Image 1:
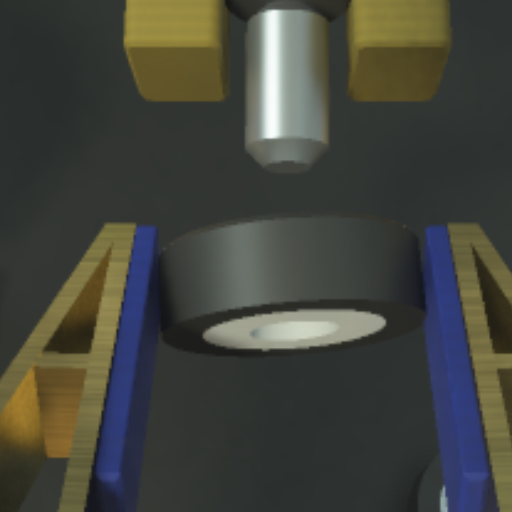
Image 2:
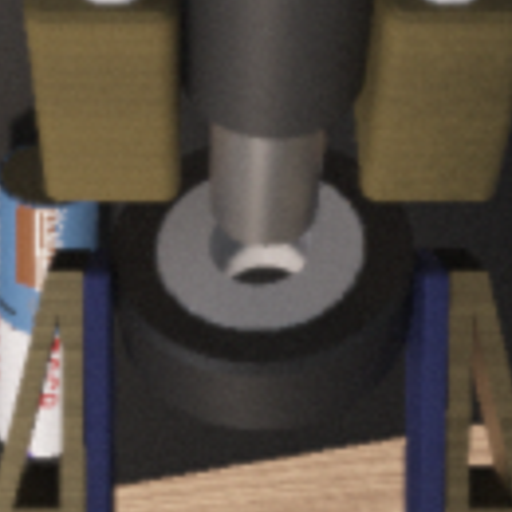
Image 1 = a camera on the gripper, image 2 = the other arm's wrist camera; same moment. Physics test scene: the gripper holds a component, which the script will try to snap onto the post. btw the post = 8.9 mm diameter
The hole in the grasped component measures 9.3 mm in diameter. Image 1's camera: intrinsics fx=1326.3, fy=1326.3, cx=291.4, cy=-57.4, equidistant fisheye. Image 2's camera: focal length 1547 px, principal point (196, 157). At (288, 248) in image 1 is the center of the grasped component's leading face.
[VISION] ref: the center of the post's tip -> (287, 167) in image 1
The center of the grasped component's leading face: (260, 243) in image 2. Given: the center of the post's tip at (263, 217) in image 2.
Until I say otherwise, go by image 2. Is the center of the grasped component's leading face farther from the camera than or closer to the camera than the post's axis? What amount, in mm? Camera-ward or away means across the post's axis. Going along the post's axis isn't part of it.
3.1 mm farther
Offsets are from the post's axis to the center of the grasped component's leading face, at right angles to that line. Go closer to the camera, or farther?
Closer.
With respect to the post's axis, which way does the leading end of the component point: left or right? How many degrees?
5° left
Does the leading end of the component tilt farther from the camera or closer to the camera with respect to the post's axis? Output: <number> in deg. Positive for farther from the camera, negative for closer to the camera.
+3
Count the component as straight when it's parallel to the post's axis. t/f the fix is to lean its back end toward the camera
false
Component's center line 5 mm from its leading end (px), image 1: (291, 293)
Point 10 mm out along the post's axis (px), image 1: (287, 260)
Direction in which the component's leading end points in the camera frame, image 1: [-0.08, -0.88, 0.48]
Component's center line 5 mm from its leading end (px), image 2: (262, 278)
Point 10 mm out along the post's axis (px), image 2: (259, 285)
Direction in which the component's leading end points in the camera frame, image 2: [-0.08, -0.67, -0.73]
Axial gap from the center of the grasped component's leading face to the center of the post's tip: 8.0 mm
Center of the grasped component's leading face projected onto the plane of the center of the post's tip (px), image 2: (263, 188)
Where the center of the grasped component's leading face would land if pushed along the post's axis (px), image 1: (288, 175)
